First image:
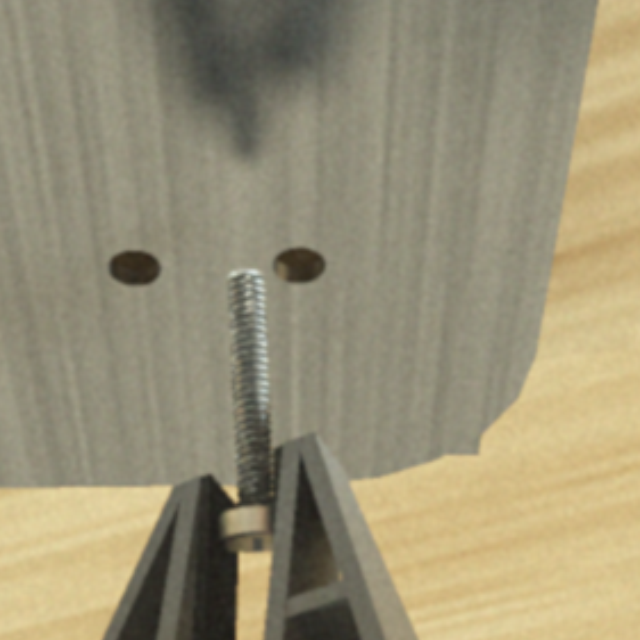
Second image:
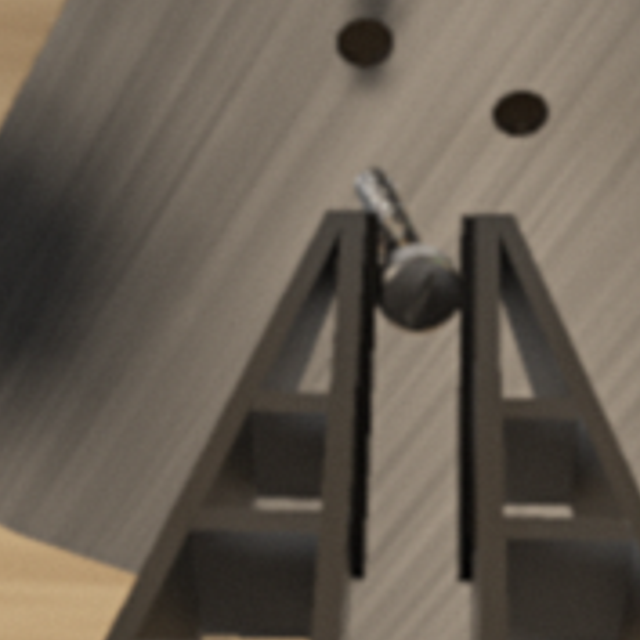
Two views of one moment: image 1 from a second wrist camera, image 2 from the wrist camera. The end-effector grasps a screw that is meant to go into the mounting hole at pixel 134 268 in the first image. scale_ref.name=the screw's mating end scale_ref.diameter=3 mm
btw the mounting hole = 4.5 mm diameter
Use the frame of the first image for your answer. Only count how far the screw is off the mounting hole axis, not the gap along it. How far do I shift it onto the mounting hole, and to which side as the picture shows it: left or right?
9.1 mm to the left

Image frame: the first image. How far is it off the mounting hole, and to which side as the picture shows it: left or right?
9.1 mm to the right

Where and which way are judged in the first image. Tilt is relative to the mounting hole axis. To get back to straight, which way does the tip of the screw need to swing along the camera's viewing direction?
Away from the camera

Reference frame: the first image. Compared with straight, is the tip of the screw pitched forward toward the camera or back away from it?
The tip is pitched forward toward the camera.

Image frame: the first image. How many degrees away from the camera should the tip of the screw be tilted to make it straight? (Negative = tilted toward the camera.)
18°

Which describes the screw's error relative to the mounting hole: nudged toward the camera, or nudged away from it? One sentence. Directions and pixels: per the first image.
It's nudged toward the camera.

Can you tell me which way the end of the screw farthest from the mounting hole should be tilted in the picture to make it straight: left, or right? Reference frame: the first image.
Left

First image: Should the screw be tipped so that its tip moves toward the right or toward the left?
Its tip should move toward the right.

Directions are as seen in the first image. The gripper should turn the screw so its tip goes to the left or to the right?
So the tip goes to the right.
